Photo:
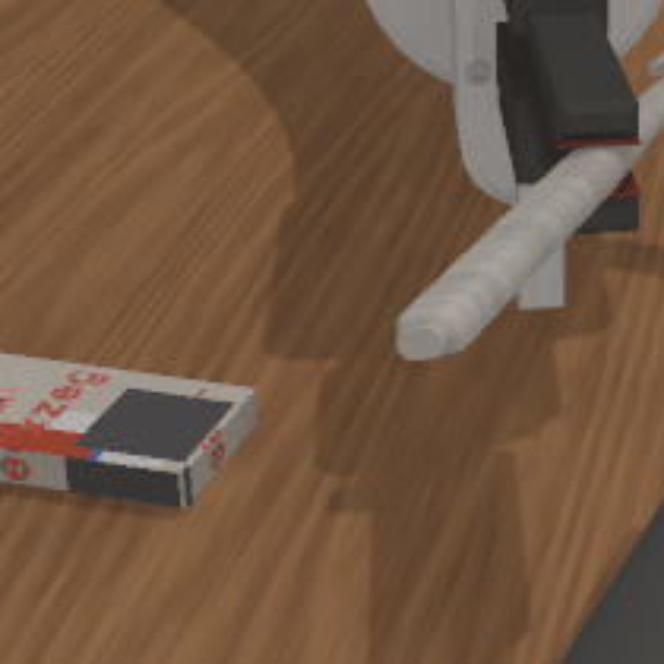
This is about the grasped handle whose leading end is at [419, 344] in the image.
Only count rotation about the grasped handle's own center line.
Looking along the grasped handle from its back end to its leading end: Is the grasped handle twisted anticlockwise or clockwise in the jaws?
Clockwise
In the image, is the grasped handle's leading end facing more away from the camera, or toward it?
Toward
